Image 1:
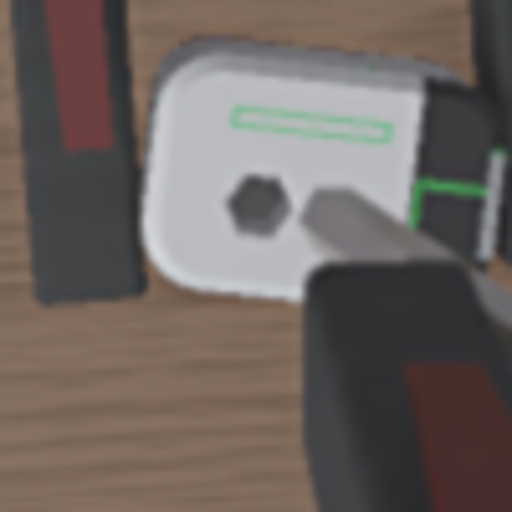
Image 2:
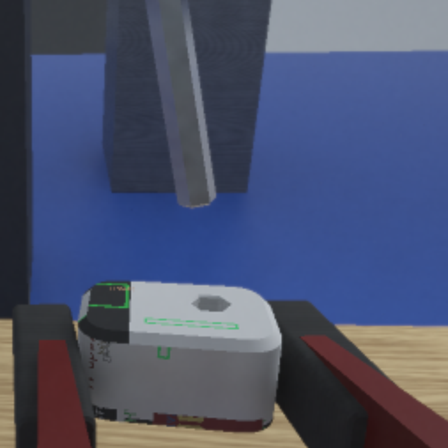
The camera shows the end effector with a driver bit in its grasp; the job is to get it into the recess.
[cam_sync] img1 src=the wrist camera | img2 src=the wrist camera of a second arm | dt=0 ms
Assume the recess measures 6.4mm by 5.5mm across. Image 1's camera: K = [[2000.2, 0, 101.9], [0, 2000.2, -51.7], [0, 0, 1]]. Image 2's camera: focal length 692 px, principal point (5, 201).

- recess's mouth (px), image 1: (261, 206)
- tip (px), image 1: (330, 217)
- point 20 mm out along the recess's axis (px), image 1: (283, 256)
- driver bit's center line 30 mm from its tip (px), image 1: (472, 320)
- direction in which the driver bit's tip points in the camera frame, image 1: [-0.21, -0.10, 0.97]
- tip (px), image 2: (197, 202)
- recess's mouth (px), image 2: (210, 303)
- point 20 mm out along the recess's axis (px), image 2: (218, 191)
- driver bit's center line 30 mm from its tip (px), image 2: (168, 11)
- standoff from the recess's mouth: 19.1 mm
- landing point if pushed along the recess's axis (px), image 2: (190, 310)
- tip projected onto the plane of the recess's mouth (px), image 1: (303, 173)
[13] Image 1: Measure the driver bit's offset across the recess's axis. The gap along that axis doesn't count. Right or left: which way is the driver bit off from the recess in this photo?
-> It's off to the right.
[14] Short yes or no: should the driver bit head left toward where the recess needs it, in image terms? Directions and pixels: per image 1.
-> Yes
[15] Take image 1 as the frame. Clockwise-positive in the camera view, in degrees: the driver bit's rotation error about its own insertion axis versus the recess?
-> -8°
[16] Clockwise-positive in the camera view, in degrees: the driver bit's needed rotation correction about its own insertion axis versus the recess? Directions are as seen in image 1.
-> 8°
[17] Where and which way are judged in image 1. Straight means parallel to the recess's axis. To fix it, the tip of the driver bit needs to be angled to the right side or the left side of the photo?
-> It needs to be angled to the right side.
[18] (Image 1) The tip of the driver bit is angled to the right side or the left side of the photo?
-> It is angled to the left side.
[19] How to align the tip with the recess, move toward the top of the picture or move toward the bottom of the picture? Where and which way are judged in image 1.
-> down
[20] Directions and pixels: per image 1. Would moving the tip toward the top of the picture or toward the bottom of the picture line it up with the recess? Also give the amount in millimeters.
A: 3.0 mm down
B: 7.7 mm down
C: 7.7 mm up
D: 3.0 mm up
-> A
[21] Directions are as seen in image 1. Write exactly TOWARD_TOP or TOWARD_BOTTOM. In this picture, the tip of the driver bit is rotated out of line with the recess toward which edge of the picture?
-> TOWARD_TOP
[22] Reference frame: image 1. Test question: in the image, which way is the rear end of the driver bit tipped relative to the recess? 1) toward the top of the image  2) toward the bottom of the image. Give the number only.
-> 2
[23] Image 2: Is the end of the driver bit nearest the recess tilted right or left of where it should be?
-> right
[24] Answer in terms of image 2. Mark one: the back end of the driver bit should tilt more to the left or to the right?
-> right
